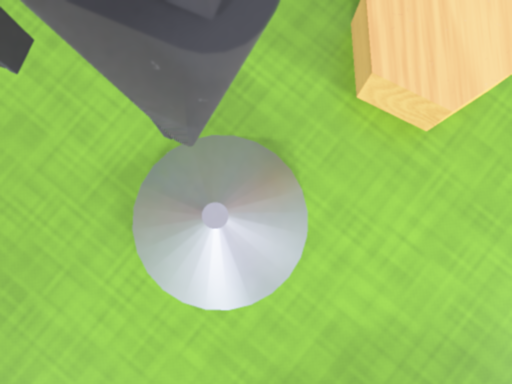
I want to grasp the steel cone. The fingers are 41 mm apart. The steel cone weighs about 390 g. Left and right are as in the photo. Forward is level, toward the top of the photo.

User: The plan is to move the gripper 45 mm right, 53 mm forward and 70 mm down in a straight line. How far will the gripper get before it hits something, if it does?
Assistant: All the way
